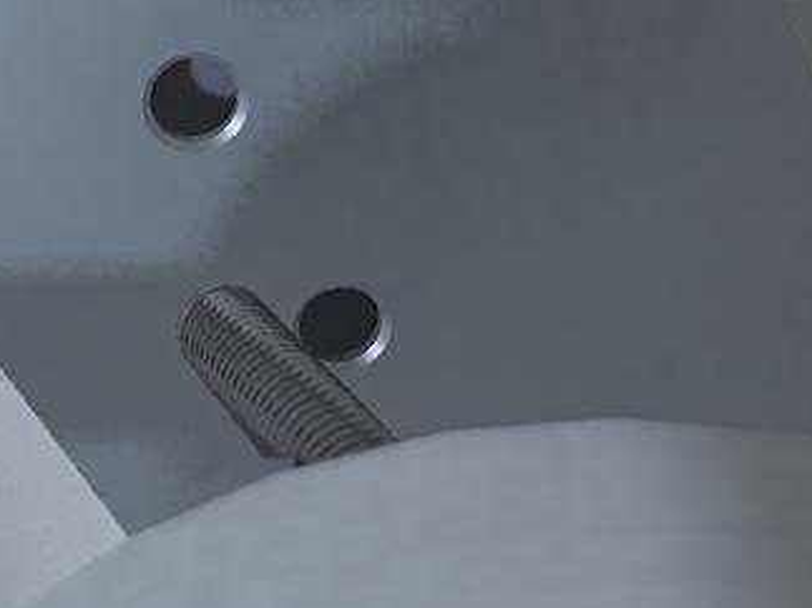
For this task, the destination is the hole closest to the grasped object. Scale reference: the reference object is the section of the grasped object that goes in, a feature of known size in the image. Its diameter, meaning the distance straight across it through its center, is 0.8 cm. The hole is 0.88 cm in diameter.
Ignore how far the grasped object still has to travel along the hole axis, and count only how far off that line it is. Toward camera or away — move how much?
10 mm toward the camera.
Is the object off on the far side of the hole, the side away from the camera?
Yes
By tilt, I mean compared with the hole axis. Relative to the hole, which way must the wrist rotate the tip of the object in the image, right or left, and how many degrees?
Right, 12 degrees
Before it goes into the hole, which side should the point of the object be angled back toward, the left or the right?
It should be angled back toward the right.
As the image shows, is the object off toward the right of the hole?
No
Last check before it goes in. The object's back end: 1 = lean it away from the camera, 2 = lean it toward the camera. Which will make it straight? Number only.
1
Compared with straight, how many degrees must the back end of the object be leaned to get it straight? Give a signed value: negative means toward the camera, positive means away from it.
+5°
